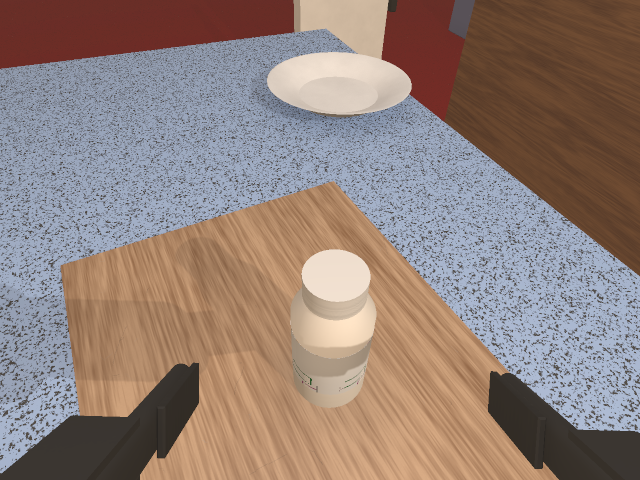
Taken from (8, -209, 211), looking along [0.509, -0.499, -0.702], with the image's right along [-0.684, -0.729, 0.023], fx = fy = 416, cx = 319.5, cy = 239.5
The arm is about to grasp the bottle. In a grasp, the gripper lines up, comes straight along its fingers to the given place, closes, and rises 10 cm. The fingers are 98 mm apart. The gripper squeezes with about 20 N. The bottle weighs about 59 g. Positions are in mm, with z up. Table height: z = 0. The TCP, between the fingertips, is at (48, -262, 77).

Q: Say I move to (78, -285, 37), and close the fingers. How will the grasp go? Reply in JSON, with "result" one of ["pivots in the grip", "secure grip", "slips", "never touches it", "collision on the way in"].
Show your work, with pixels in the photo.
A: Open fingertips: (221, 348) and (430, 354)
Their height above the table: 37 mm
Way in: clear.
The fingers overlap it by 20 mm from their tips.
Width at the pads: 36 mm
Once gripped, the pads press on it about 15° from head-on.
Weight: about 59 g
Center of mass: (331, 335)
The pads can hold that.
Answer: {"result": "secure grip"}

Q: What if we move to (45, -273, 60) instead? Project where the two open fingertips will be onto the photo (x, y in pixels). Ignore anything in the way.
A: (235, 391) and (496, 398)

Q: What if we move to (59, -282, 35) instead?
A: (241, 382) and (461, 388)

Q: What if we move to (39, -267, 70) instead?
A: (229, 401) and (513, 409)

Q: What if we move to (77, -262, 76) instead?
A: (158, 329) and (418, 337)

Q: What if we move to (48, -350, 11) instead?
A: (359, 337) and (535, 342)

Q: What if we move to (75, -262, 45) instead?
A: (176, 375) and (407, 381)
